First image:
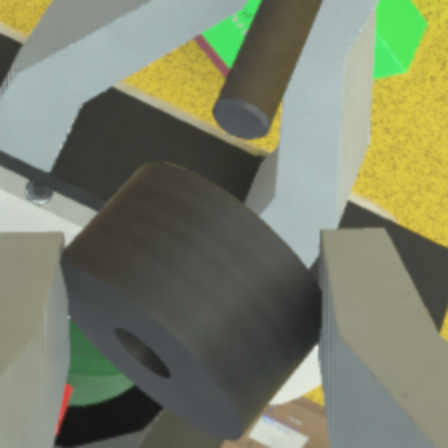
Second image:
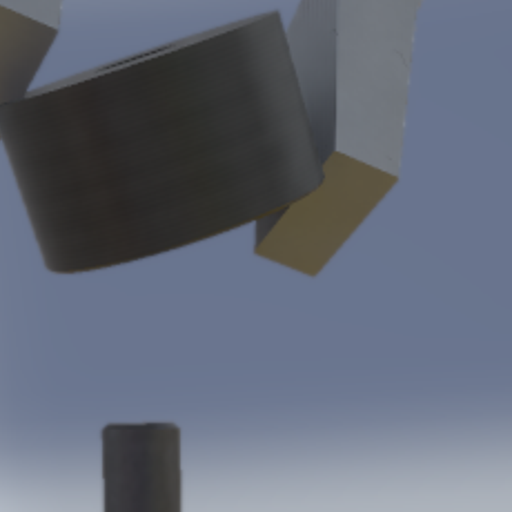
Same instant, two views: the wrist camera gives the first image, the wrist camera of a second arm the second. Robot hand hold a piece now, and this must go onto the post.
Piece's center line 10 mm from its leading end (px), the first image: [166, 326]
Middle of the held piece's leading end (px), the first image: [232, 249]
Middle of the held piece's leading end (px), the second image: [184, 224]
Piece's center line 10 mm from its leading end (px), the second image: [147, 102]

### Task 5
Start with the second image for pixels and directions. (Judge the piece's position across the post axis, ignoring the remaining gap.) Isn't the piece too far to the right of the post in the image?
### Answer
Yes

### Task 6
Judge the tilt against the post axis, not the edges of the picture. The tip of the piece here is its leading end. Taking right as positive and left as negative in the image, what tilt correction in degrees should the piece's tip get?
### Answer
-16.5°

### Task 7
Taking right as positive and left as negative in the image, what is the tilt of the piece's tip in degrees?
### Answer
16.5°
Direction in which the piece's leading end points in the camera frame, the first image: [0.63, -0.68, 0.37]
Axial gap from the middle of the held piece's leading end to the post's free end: 16 mm
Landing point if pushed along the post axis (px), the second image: [189, 421]
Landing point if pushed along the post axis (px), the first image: [283, 125]

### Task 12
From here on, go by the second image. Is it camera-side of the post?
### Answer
No.

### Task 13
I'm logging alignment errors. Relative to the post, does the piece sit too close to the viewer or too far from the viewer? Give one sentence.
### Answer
It sits too far from the viewer.
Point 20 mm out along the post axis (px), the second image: [134, 169]
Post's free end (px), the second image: [140, 423]

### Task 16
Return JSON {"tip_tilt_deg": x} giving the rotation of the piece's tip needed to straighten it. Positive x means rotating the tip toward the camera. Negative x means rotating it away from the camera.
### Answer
{"tip_tilt_deg": 13.1}

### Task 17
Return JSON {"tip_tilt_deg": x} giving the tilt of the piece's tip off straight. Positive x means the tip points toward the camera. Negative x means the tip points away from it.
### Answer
{"tip_tilt_deg": -13.1}
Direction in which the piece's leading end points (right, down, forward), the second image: [0.30, 0.89, 0.35]
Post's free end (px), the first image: [239, 122]
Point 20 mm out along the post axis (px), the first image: [172, 278]
